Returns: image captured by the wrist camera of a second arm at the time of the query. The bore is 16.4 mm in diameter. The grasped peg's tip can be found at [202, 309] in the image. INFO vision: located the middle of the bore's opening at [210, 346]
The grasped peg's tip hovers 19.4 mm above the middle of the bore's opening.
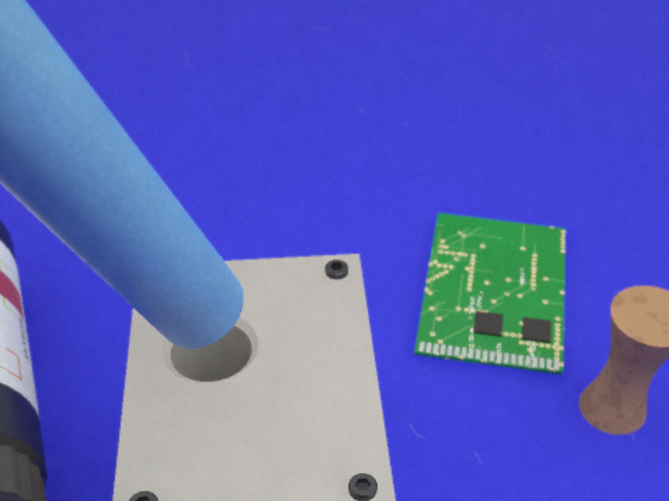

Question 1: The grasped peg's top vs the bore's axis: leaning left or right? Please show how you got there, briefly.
Tip at [202, 309]
50 mm back along its center line: [14, 100]
If it were straight, that would be at [140, 19]
The difference has a component of 139.3 px left
At about 8.69 px/mm, that's 139.3 / 8.69 = 16.0 mm
Its top leans asin(16.0 / 50) = 19° that way, so its tip points right
Answer: left

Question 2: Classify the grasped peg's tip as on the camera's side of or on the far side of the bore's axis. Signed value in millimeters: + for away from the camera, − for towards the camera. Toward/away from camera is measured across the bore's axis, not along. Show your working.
Tip at [202, 309], bore at [210, 346]
Gap along the axis ≈ 19.4 mm
Pushed straight in, it lands at [218, 380]
Its miss has a component of 35.3 px towards the camera
Scale that way ≈ 3.75 px/mm
Offset = 35.3 / 3.75 = 9.4 mm
Answer: -9.4

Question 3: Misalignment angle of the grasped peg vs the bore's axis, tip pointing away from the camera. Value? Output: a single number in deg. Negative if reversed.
11
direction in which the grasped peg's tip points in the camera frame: [0.23, 0.35, 0.91]
